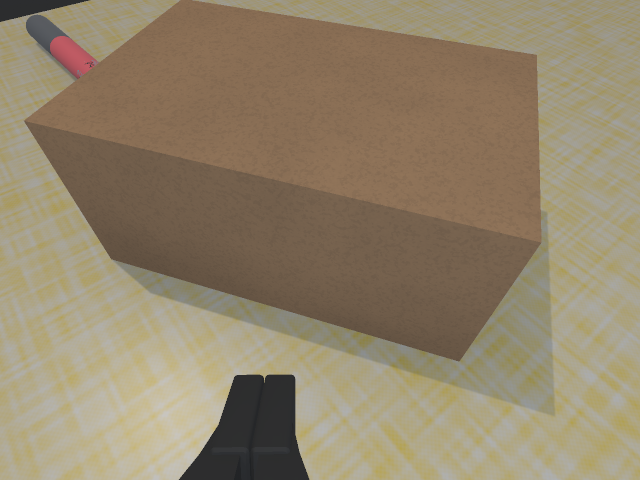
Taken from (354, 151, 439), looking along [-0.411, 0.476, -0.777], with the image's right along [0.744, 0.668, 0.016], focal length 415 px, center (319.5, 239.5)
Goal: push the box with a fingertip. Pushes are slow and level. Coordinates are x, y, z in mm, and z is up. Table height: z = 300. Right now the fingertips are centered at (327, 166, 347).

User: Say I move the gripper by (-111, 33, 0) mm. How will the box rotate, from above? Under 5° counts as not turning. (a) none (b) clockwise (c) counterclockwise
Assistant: b

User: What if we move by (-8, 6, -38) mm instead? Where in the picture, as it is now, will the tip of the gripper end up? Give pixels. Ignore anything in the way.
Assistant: (272, 409)

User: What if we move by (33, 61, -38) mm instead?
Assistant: (483, 368)
